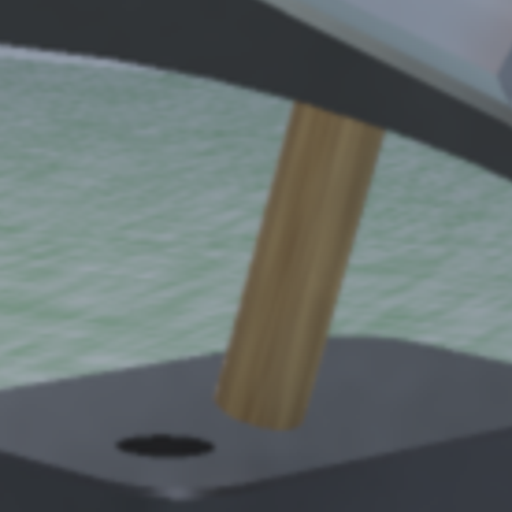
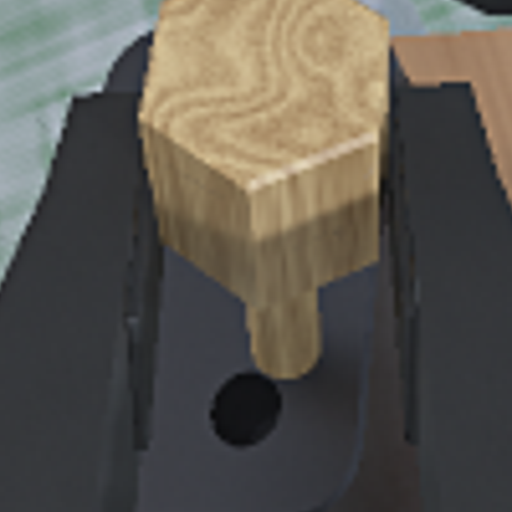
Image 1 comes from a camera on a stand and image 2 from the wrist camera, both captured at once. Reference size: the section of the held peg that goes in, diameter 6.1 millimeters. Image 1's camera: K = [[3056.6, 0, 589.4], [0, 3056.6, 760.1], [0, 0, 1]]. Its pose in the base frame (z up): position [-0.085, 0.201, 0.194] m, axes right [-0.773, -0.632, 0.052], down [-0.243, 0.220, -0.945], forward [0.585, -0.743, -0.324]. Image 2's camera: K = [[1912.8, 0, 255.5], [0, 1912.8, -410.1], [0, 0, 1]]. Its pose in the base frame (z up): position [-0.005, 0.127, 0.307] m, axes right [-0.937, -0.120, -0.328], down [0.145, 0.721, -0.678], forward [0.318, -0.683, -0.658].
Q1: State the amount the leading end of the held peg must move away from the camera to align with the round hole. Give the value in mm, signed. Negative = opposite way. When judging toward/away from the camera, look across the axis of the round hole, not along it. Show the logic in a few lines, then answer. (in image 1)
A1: Image 1: tip at (258, 408), round hole at (165, 446)
Image 2: tip at (285, 345), round hole at (245, 409)
Let g be the gap along the axis, d the offset away from image 1's camera, and s the offset to the right in image 1
s ≈ 6.1 mm
In image 1 it looks 2.6 mm out along the axis: 0.97 g + 0.23 d = 2.6
In image 2 it looks 1.5 mm out along the axis: 0.49 g + 0.87 d = 1.5
Solving: g = 2.6 mm, d = 0.2 mm
Answer: -0.2

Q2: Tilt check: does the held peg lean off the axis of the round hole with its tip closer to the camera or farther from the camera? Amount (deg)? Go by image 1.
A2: 10 degrees farther

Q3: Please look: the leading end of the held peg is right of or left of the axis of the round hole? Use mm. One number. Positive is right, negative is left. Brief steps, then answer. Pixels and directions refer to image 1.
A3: Tip at (258, 408), round hole at (165, 446)
Gap along the axis ≈ 2.6 mm
Pushed straight in, it lands at (258, 447)
Its miss has a component of 92.4 px right
Scale that way ≈ 15.22 px/mm
Offset = 92.4 / 15.22 = 6.1 mm
Answer: 6.1
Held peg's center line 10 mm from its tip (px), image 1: (297, 270)
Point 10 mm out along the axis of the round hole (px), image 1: (166, 295)
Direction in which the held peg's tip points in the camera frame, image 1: [-0.30, 0.84, 0.45]
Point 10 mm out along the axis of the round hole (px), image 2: (206, 362)
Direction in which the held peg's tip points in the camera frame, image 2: [0.04, 0.72, 0.69]
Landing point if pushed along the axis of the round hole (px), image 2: (294, 357)

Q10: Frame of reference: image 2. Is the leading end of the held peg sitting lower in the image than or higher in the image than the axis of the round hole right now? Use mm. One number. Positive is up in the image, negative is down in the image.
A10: 3.9

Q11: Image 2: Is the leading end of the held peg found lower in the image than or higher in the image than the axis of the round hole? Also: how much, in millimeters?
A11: 3.9 mm higher

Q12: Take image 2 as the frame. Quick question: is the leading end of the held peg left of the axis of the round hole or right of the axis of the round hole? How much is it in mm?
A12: 4.6 mm right

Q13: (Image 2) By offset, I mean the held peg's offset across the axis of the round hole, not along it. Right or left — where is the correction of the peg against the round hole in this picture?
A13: Left
